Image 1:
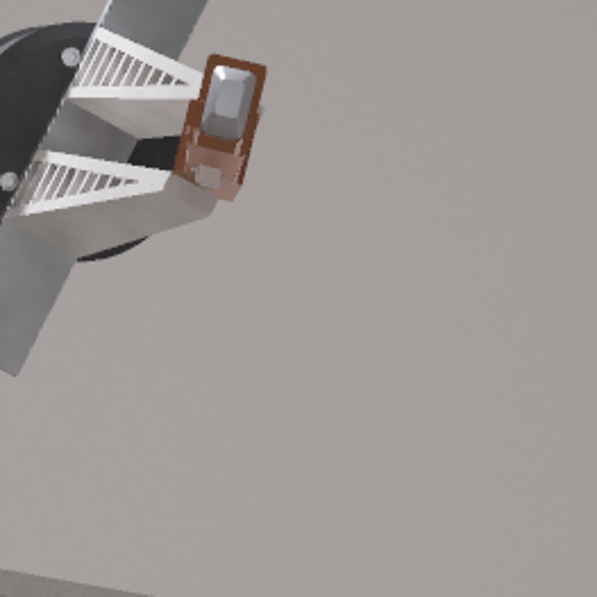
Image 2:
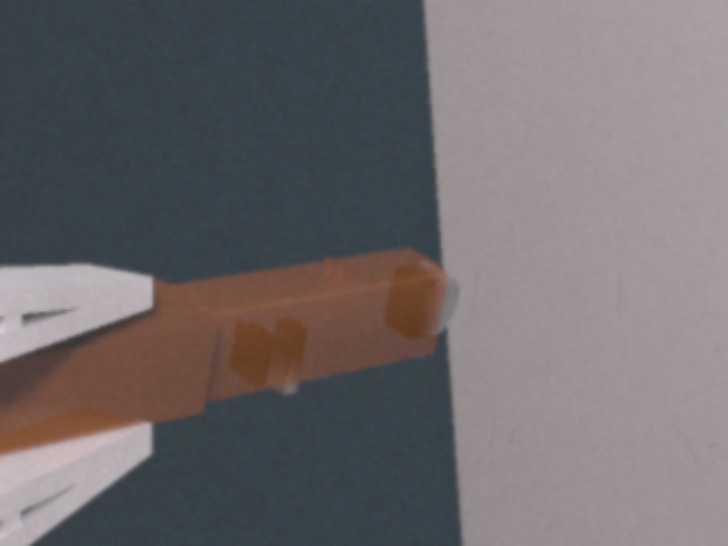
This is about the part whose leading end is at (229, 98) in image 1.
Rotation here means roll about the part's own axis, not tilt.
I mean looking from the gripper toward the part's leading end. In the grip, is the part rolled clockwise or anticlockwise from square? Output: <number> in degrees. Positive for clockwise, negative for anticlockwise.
14
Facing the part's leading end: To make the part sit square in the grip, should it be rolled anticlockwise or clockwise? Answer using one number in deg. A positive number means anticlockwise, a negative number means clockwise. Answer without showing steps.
-14
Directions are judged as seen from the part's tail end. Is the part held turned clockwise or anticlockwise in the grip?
clockwise
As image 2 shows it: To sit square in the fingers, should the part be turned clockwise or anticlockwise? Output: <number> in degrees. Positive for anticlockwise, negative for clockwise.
14
